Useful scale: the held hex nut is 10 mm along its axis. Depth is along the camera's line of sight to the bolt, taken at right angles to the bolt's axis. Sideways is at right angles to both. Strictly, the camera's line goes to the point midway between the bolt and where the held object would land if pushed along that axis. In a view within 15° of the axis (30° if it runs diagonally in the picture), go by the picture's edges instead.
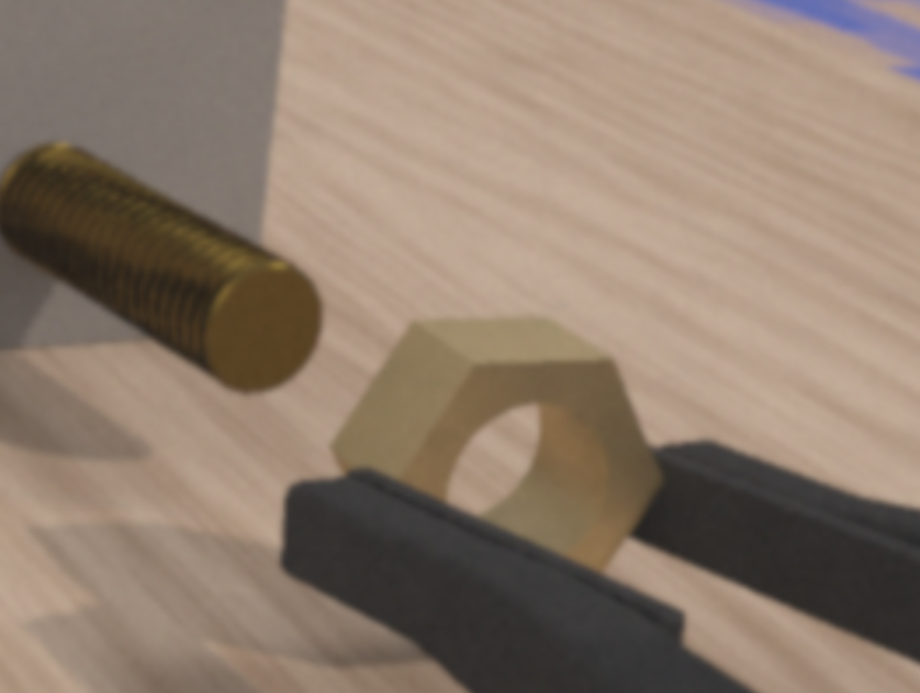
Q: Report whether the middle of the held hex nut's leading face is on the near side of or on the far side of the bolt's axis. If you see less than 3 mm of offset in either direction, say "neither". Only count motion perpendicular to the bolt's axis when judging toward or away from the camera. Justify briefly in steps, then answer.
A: Leading end at [462, 439], bolt at [267, 329]
Gap along the axis ≈ 30.0 mm
Pushed straight on, it lands at [254, 317]
Its miss has a component of 16.5 px to the near side
Scale that way ≈ 9.71 px/mm
Offset = 16.5 / 9.71 = 1.7 mm
=> neither
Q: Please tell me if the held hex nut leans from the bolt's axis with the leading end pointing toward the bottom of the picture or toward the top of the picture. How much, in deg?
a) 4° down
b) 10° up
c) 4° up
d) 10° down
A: c
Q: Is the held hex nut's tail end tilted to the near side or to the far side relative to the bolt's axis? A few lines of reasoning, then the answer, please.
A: If it were straight, the held hex nut would be seen about 41° from end-on
It's seen about 35° from end-on
Its tail end leans 41 - 35 = 6° to the near side, so its leading end points to the far side
=> Near side
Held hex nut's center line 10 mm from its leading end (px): [527, 487]
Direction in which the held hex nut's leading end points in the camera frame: [-0.31, -0.27, 0.91]
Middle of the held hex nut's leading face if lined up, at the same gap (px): [475, 452]
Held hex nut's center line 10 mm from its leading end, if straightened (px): [542, 486]
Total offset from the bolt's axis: 1.7 mm
